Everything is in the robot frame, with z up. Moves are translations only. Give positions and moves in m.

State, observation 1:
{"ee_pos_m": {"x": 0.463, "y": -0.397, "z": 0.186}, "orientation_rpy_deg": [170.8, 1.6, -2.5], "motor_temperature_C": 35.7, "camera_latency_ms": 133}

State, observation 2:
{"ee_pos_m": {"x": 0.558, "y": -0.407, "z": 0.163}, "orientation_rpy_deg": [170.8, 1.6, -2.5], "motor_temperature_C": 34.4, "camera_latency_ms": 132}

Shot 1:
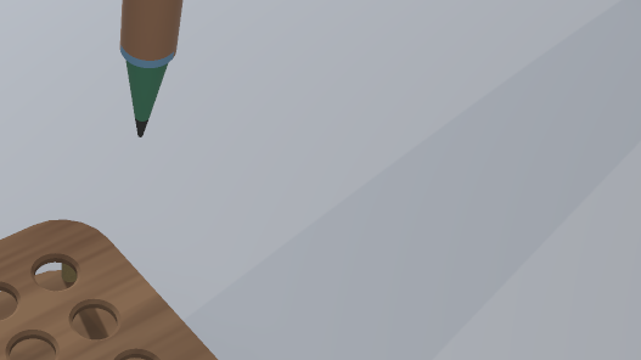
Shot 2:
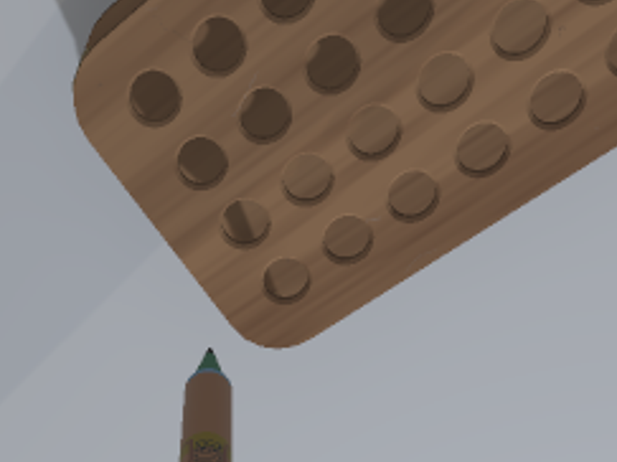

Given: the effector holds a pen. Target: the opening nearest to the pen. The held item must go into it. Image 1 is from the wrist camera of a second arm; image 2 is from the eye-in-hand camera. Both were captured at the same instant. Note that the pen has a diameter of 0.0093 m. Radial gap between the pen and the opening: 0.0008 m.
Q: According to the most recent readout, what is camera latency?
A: 132 ms

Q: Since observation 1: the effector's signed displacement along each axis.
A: {"x": 0.095, "y": -0.010, "z": -0.023}

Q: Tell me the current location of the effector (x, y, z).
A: {"x": 0.558, "y": -0.407, "z": 0.163}

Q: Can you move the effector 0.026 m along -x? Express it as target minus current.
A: {"x": -0.026, "y": 0.000, "z": 0.000}
